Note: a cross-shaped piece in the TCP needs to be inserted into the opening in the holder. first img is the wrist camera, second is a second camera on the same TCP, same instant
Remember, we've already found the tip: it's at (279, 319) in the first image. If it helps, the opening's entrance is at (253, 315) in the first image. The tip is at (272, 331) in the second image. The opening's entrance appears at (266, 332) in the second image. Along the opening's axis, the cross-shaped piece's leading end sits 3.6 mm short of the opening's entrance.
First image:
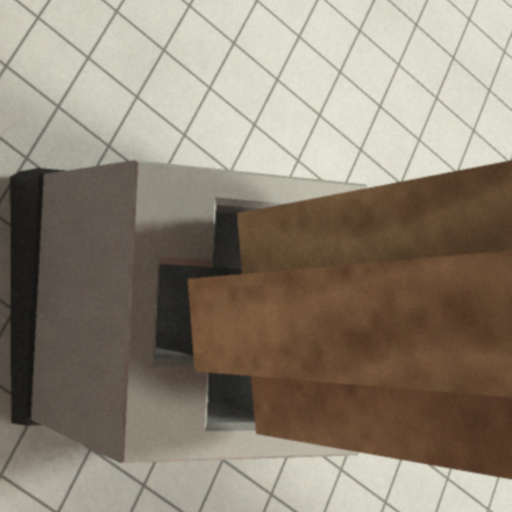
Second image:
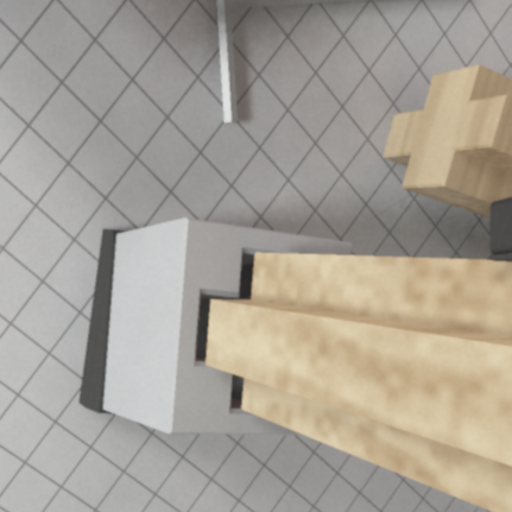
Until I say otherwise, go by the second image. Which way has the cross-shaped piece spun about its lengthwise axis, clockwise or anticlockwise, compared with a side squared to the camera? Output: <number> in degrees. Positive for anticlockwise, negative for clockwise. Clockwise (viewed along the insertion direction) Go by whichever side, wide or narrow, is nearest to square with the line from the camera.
10
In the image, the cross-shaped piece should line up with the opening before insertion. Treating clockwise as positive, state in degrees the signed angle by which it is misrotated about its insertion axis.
-4°
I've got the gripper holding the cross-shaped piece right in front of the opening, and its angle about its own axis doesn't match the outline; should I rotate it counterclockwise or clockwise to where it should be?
Rotate it 4° clockwise.
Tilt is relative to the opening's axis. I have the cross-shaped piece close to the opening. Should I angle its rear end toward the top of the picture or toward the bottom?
Top
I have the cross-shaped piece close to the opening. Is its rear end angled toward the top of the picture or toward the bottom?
Bottom
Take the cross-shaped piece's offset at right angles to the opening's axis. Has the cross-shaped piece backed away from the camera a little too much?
No
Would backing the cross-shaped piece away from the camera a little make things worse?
No
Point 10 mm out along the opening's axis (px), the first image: (302, 321)
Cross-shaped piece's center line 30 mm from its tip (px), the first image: (464, 318)
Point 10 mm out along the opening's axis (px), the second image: (302, 335)
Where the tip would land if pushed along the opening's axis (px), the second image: (260, 330)
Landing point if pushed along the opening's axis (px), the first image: (262, 317)
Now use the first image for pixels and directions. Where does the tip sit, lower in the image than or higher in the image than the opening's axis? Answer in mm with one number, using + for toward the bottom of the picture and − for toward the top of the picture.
0
